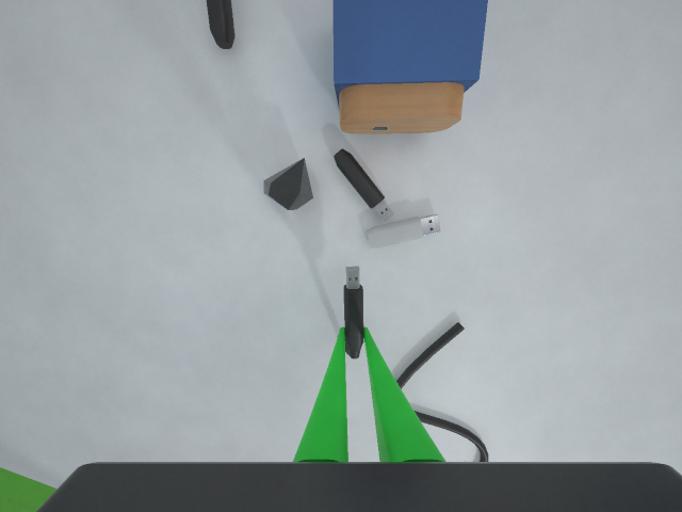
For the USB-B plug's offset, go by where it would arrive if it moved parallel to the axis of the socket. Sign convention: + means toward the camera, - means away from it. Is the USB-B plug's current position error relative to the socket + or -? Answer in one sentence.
The error is +.

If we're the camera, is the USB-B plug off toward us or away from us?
toward us

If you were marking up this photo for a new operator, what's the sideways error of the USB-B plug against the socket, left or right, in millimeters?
Left, 14.1 mm

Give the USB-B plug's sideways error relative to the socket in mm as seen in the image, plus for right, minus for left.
-14.1 mm

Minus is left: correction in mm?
14.1 mm

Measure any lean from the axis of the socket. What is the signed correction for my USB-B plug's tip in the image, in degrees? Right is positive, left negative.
2°

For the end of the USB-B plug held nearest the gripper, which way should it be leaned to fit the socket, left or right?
left
